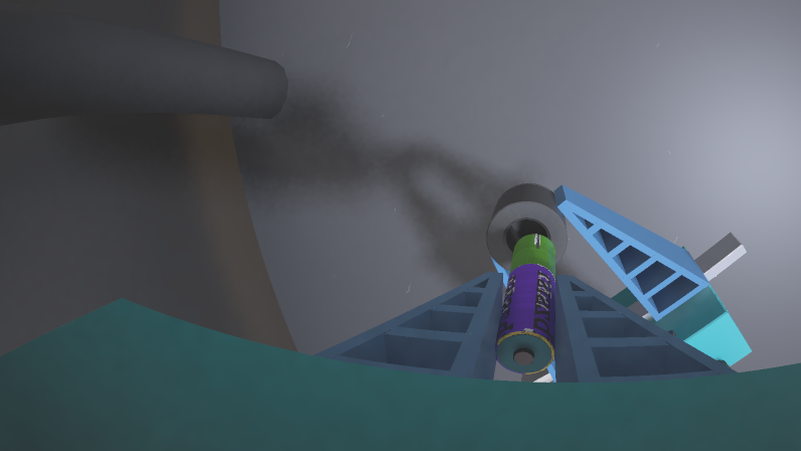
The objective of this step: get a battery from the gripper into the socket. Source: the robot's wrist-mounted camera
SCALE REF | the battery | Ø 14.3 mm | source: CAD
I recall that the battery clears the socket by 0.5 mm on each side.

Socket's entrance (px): [526, 240]
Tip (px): [534, 252]
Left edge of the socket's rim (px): [505, 238]
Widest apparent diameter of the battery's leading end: 41 px
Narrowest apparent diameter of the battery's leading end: 36 px
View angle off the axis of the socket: 24.4°
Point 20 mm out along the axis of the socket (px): [523, 266]
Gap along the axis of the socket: 9.2 mm
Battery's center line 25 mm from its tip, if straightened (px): [532, 290]
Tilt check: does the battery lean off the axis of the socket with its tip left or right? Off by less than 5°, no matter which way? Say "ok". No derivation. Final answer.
ok
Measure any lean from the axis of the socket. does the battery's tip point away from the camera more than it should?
no
